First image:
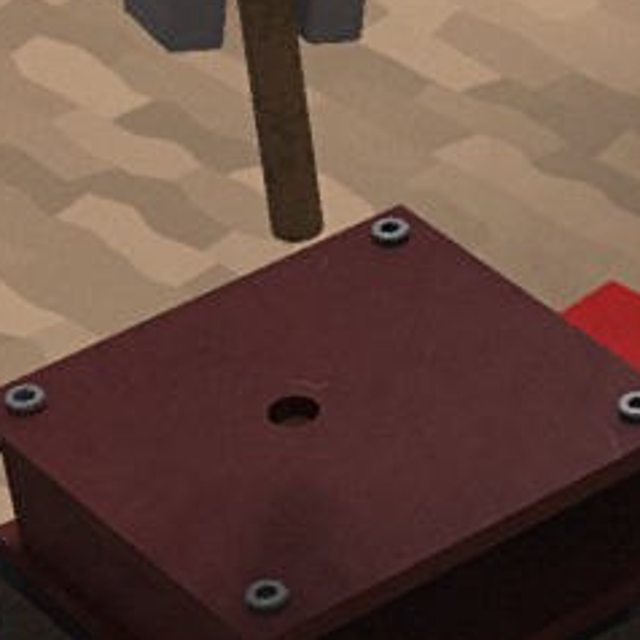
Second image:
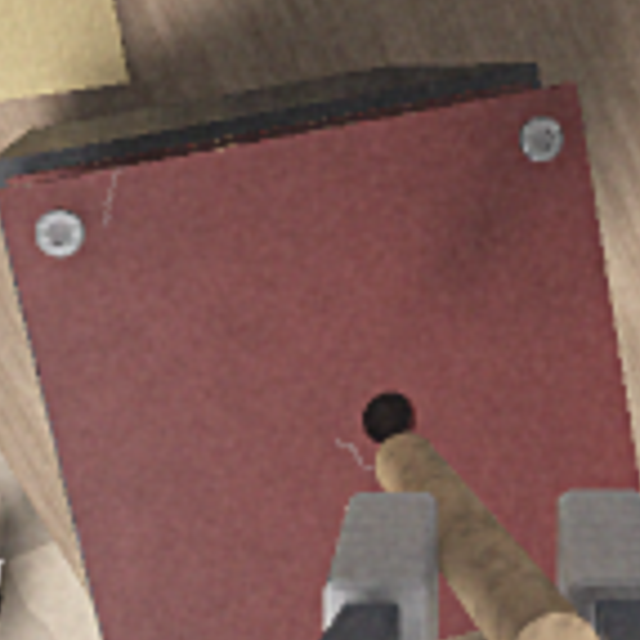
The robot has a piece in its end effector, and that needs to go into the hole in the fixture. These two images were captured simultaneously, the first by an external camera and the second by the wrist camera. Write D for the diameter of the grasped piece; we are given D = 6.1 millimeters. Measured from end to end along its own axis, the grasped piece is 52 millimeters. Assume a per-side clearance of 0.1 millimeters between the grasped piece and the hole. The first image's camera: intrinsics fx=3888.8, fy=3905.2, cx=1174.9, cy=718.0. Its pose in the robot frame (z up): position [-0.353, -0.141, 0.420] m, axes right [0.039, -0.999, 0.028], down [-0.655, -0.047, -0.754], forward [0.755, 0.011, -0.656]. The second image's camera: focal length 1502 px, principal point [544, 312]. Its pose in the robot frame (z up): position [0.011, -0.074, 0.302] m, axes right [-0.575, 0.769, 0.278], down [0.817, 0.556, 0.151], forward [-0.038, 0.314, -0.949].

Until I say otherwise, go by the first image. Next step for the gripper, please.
Shift the piece 4 mm to the left. Then guide it straight in.
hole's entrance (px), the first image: [293, 411]
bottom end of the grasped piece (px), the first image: [297, 228]
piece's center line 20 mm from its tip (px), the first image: [276, 80]
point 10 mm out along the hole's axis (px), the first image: [283, 343]
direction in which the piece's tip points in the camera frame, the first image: [-0.03, 0.75, 0.66]
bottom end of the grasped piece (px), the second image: [405, 463]
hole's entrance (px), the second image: [389, 418]
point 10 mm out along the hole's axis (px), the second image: [406, 438]
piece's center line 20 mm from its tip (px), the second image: [450, 521]
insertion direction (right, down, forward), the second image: [-0.28, -0.15, 0.95]
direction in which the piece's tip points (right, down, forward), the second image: [-0.28, -0.15, 0.95]
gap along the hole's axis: 26 mm
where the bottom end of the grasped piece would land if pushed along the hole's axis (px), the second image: [362, 406]
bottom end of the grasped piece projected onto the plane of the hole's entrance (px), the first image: [323, 409]

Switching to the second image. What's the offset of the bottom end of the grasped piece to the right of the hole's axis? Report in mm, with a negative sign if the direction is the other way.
-3

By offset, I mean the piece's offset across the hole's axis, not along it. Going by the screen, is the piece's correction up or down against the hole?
The correction is down on the screen.

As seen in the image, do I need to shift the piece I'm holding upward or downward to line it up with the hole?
downward
